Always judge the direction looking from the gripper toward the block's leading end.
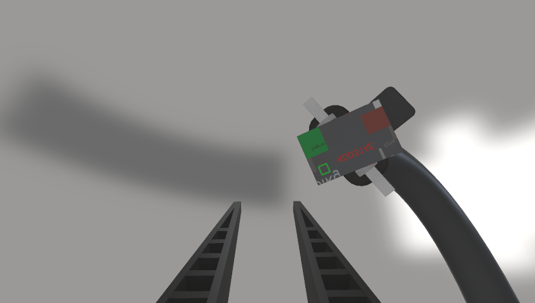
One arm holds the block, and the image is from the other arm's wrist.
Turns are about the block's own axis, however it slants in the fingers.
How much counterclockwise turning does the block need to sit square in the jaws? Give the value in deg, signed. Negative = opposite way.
-17
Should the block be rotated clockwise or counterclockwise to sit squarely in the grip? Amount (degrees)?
clockwise, 17°
